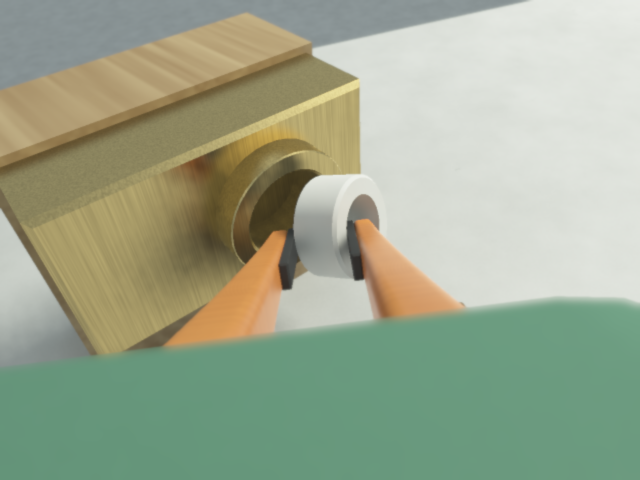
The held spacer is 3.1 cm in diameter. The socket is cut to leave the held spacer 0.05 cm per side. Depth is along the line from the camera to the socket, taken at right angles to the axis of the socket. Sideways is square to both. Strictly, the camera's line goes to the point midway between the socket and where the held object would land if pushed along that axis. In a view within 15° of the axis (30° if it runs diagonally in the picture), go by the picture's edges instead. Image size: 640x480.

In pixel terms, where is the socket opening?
(292, 214)

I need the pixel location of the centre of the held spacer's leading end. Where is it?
(324, 226)

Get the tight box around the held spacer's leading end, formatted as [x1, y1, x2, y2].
[293, 175, 350, 276]

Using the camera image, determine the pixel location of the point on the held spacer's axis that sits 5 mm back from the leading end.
(338, 226)

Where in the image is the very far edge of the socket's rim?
(315, 233)

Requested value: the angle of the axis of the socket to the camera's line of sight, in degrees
48 deg

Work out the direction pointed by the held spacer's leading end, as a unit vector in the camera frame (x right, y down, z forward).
[-0.83, -0.04, 0.56]

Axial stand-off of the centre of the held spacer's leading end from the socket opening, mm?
17.7 mm

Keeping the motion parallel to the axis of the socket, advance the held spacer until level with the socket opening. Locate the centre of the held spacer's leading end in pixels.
(291, 199)

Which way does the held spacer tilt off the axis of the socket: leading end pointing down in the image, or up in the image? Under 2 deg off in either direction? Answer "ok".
Down

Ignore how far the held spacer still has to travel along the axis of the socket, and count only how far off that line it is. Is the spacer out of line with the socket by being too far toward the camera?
Yes
